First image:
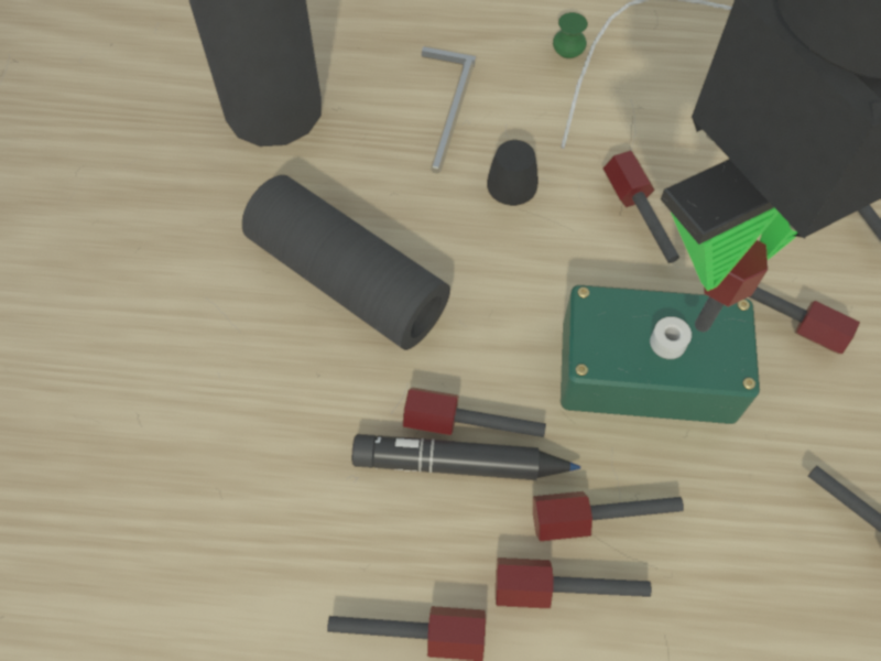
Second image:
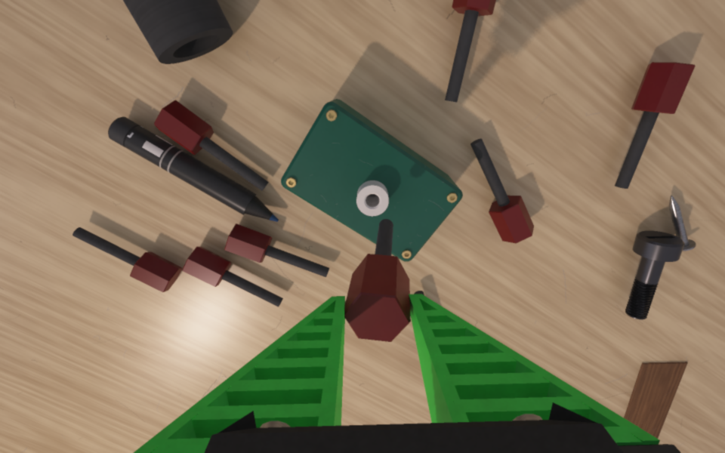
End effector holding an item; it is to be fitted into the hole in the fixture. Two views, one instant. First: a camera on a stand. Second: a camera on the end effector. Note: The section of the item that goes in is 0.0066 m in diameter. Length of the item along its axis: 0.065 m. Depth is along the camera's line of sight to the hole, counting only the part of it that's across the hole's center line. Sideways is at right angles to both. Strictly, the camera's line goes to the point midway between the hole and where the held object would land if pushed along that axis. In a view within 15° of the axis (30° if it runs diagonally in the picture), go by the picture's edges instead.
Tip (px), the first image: (702, 324)
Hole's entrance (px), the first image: (672, 333)
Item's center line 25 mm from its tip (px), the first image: (716, 300)
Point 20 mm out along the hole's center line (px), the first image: (683, 311)
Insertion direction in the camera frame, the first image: [0.00, 0.46, 0.89]
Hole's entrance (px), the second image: (372, 201)
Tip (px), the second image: (386, 225)
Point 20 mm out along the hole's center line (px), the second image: (372, 215)
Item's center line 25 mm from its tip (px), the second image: (383, 252)
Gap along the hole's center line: 14 mm
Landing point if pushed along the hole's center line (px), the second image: (385, 214)
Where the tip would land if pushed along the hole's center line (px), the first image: (694, 339)
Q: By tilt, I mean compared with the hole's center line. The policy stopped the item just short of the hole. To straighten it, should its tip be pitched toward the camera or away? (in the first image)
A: Its tip should be pitched toward the camera.
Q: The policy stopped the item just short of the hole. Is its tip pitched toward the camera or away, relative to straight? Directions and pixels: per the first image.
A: Its tip is pitched away from the camera.
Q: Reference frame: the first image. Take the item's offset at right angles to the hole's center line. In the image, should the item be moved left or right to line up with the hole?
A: Left
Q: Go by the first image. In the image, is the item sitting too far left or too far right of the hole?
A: Right
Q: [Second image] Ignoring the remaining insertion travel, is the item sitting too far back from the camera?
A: Yes.
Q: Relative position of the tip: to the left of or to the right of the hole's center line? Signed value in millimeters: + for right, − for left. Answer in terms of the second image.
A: 6
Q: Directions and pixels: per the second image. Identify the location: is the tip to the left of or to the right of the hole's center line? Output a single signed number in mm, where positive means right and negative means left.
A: 6
